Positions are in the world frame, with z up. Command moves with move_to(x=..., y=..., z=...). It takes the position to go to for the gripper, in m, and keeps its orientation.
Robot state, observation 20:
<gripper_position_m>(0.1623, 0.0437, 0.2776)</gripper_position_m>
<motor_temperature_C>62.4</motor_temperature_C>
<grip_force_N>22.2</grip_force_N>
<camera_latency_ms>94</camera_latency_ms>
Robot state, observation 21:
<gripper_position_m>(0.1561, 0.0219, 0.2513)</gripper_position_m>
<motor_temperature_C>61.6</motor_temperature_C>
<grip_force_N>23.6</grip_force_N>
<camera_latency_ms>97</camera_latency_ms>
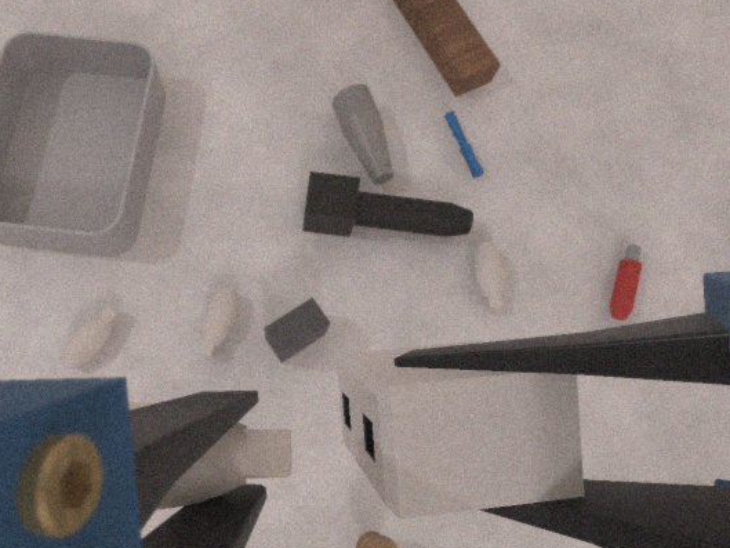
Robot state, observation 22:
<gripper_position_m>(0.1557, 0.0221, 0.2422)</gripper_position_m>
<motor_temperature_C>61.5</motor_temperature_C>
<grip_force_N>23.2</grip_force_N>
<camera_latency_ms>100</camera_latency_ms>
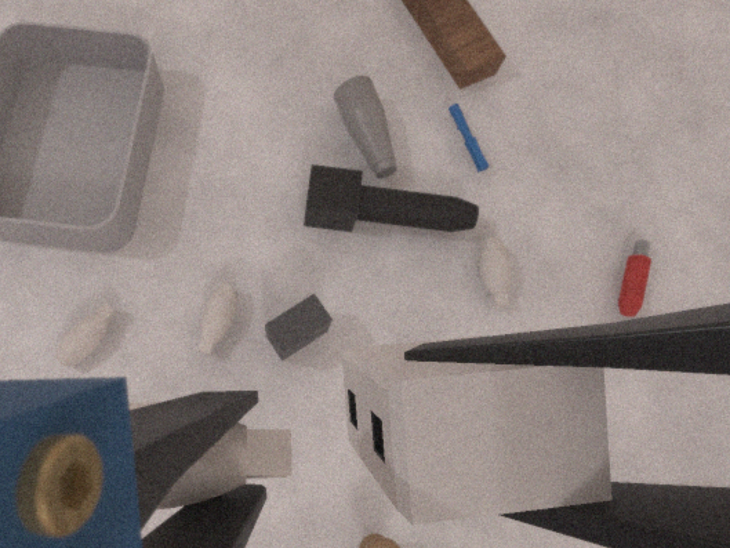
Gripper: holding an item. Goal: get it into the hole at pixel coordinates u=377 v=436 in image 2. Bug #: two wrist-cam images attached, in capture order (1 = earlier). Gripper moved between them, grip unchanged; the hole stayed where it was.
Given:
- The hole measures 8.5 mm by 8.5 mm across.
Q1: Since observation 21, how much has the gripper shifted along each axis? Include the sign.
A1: (-0.0004, 0.0002, -0.0091)
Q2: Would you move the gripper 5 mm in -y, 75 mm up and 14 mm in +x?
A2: move_to(x=0.1697, y=0.0171, z=0.3172)
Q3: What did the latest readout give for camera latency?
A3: 100 ms
